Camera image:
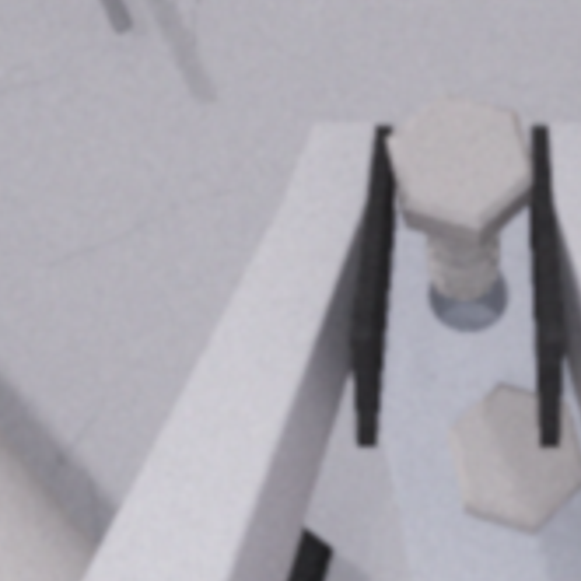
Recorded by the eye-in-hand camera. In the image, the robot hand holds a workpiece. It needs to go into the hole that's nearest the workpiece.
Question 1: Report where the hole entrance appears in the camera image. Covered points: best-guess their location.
[468, 293]

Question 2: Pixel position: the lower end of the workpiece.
[463, 267]

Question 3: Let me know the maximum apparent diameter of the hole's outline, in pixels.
82

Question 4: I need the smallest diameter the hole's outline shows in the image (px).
77

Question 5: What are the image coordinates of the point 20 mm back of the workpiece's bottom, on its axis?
[462, 204]

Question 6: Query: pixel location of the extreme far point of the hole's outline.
[468, 255]

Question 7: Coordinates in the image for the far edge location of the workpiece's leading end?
[462, 234]

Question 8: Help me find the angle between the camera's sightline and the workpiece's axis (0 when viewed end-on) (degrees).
22

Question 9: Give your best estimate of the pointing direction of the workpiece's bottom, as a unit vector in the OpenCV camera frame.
[0.00, 0.54, 0.84]

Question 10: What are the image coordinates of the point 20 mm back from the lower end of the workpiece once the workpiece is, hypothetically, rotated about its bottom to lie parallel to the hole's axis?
[462, 203]

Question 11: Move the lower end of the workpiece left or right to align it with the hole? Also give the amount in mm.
0.7 mm right

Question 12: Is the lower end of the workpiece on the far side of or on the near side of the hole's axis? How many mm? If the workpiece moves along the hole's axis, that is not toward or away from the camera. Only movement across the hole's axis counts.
0.4 mm to the near side

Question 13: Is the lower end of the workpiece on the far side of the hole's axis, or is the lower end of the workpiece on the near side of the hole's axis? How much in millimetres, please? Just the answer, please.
0.4 mm to the near side
